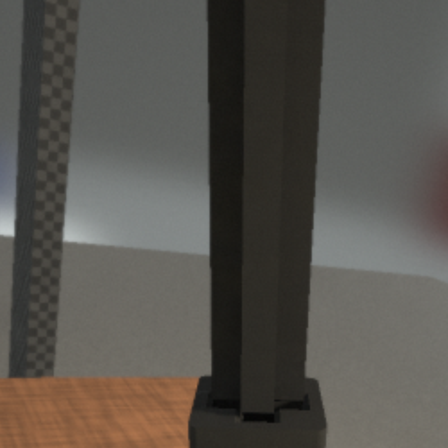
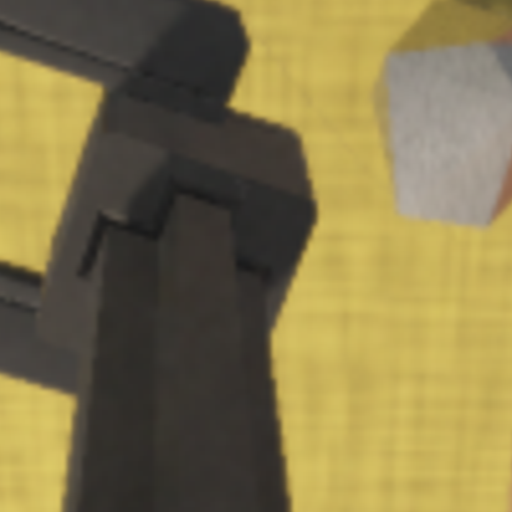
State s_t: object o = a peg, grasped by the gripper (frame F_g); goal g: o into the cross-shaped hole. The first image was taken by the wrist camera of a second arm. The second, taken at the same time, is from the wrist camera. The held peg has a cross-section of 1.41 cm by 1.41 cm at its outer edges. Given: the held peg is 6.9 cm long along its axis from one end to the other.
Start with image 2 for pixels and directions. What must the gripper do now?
It's lined up and straight, so slide it straight in.
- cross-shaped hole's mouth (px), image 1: (258, 400)
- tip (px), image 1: (257, 395)
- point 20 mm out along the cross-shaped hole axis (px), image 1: (260, 272)
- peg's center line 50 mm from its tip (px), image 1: (265, 23)
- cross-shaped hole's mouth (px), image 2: (175, 271)
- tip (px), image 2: (176, 273)
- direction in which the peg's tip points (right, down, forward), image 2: [-0.02, -0.40, 0.92]
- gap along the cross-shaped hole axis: 0.8 mm
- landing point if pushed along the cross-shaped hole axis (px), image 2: (176, 271)
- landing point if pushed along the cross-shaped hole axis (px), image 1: (257, 400)

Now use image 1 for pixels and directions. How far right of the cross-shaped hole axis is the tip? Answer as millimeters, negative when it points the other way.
-0.1
